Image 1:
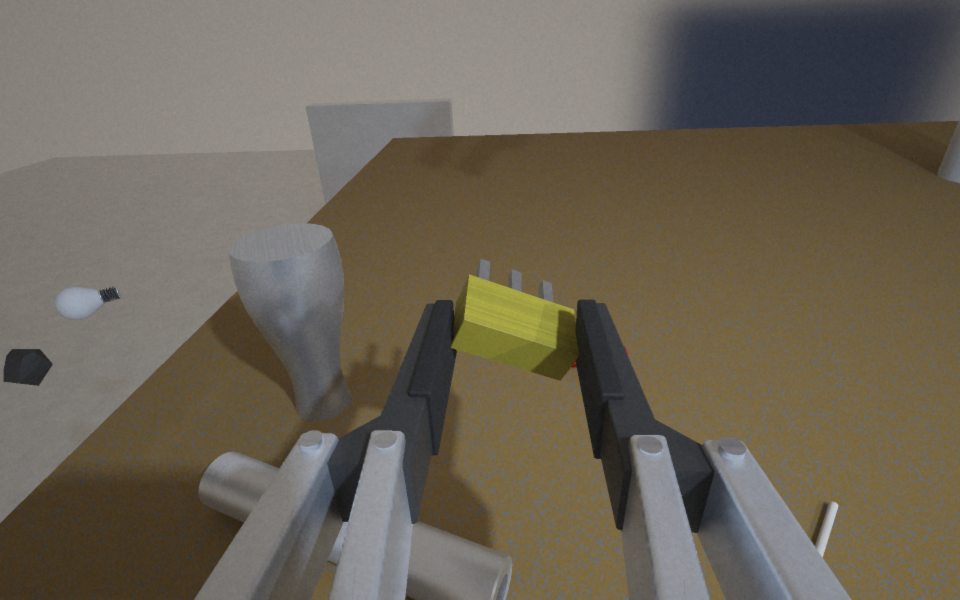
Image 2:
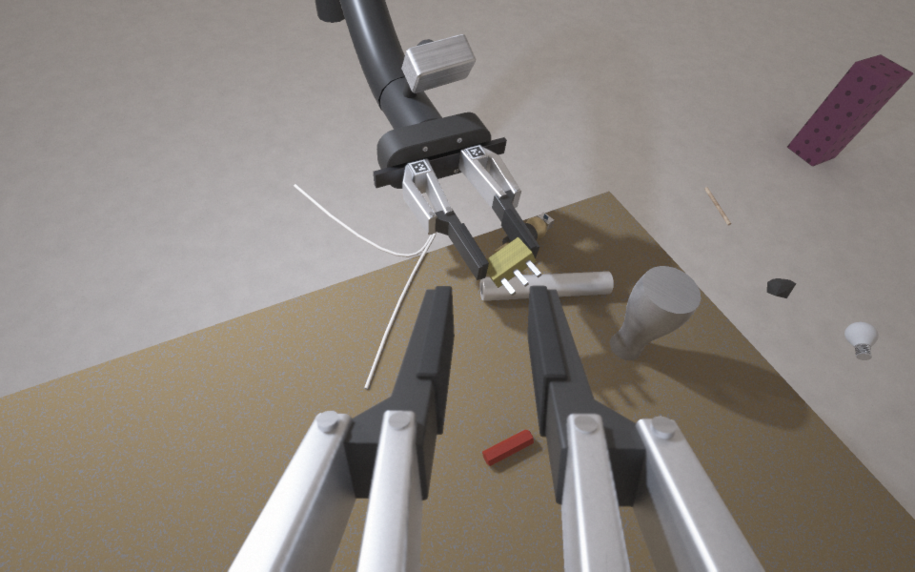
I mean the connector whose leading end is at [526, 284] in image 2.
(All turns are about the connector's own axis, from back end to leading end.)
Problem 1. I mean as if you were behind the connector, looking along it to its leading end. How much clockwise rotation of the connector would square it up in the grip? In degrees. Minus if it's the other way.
-24
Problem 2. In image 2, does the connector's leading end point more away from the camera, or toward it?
toward
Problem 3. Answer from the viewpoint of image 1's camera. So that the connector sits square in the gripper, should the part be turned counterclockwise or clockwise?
counterclockwise
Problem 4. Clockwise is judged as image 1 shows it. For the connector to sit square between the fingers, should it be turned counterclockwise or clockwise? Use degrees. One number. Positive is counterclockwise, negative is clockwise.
24
